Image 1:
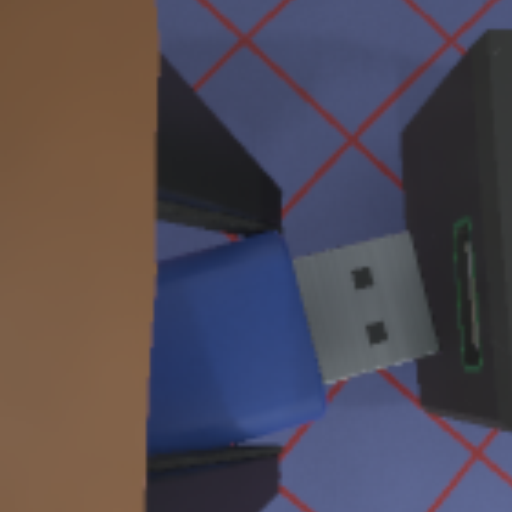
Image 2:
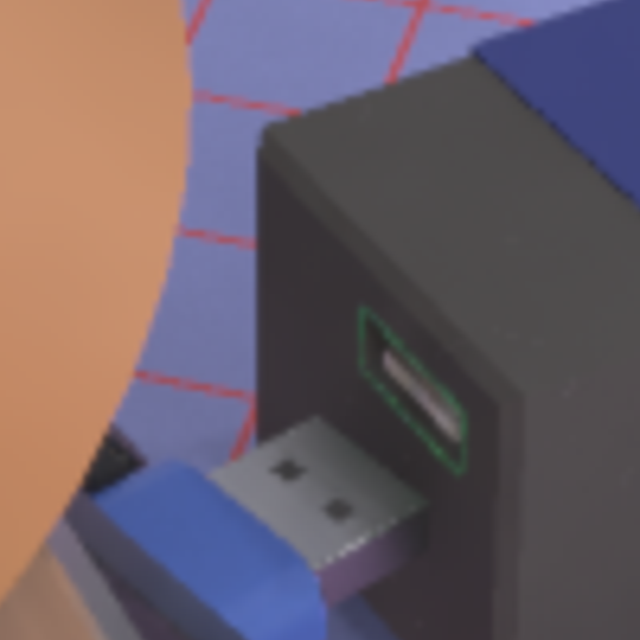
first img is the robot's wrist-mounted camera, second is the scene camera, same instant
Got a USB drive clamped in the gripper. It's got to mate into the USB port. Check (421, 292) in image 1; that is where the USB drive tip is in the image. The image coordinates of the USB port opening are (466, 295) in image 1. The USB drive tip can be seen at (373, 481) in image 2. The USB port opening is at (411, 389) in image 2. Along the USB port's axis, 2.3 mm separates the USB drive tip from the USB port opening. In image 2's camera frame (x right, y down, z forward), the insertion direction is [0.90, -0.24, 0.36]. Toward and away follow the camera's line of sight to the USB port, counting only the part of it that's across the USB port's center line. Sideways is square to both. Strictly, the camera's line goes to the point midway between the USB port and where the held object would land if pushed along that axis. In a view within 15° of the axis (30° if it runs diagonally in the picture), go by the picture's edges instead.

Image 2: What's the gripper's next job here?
Tilt the USB drive's rear end 7 degrees toward the top of the picture and 7 degrees to the far side, pivoting on its leading end. Move the USB drive 5 mm toward the top of the picture and 7 mm to the near side. Then guide it straight in.
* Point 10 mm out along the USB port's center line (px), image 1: (356, 303)
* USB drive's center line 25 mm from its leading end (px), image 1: (170, 359)
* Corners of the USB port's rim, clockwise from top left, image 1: (454, 230), (469, 221), (480, 365), (465, 365)
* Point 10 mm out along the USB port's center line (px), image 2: (287, 435)
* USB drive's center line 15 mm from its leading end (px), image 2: (210, 572)
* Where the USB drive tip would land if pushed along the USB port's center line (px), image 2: (401, 471)
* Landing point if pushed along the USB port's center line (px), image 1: (443, 291)
